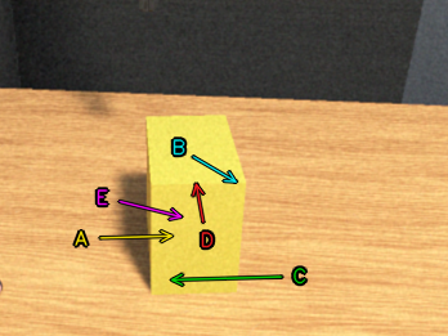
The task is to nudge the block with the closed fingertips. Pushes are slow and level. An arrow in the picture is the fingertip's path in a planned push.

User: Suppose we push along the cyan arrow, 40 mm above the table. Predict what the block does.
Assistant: It slides, and turns clockwise by about 25° (seen from above).
